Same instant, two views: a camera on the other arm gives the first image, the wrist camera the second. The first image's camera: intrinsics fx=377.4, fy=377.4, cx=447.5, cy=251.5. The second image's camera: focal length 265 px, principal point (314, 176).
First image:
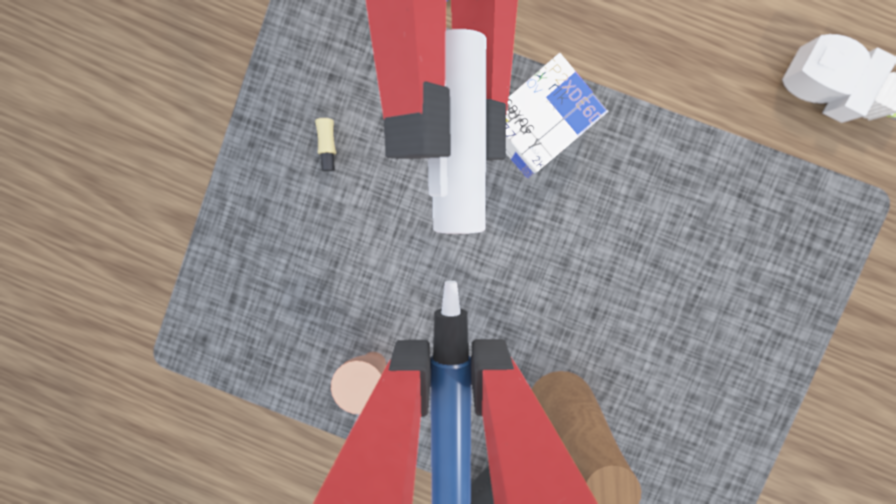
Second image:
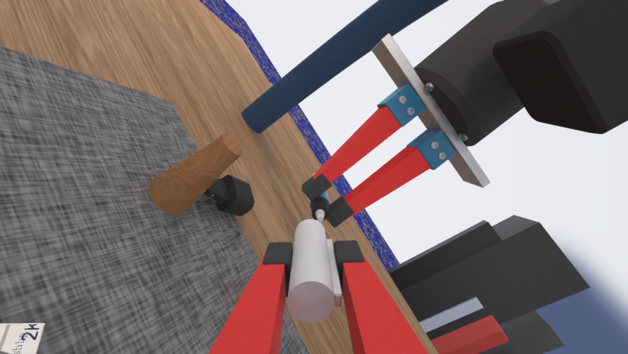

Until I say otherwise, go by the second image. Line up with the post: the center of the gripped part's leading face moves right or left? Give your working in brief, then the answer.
Leading end at (310, 232), post at (320, 219)
Gap along the axis ≈ 14.1 mm
Pushed straight on, it lands at (310, 221)
Its miss has a component of 9.6 px left
Scale that way ≈ 1.84 px/mm
Offset = 9.6 / 1.84 = 5.2 mm
Answer: right
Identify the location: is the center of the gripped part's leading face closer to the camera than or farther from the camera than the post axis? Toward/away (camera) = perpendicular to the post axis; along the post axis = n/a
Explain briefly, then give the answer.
The second image: leading end at (310, 232), post at (320, 219)
The first image: leading end at (459, 229), post at (450, 282)
Let g be the gap along the axis, d the offset away from the second image's camera, and s the offset to the right in the second image
s ≈ -5.2 mm
In the second image it looks 6.2 mm out along the axis: 0.38 g + 0.92 d + 0.04 s = 6.2
In the first image it looks 14.9 mm out along the axis: 0.97 g + 0.16 d - 0.2 s = 14.9
Solving: g = 14.1 mm, d = 1.1 mm
Answer: farther
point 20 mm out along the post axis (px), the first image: (450, 210)
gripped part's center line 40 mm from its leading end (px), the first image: (457, 79)
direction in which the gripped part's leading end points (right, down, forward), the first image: [0.02, 0.98, 0.20]
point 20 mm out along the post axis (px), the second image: (321, 236)
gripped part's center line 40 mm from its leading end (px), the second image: (310, 283)
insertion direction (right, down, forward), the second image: [0.01, -0.23, 0.97]
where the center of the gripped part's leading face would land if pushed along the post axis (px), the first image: (459, 278)
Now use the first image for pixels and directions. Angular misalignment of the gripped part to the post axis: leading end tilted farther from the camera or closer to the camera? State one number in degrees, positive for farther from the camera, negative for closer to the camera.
1
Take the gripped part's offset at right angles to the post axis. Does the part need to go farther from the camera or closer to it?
Closer to the camera, by 4.8 mm.
